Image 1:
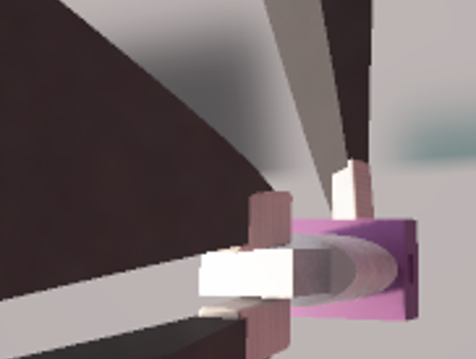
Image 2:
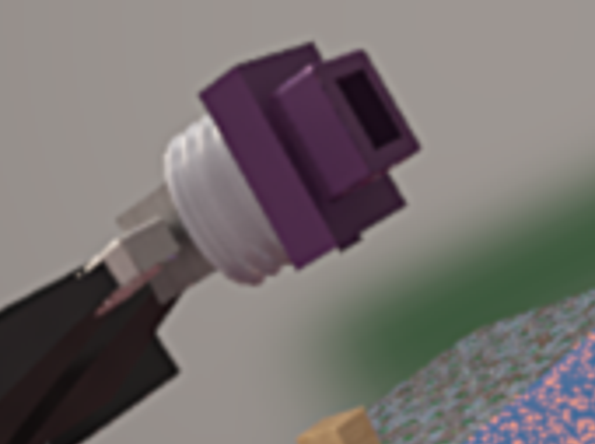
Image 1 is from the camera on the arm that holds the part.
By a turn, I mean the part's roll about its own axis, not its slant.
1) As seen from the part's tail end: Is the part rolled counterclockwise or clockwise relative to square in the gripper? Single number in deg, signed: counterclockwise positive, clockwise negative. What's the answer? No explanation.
2.2
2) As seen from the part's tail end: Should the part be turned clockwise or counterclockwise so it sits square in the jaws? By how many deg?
2.2° clockwise
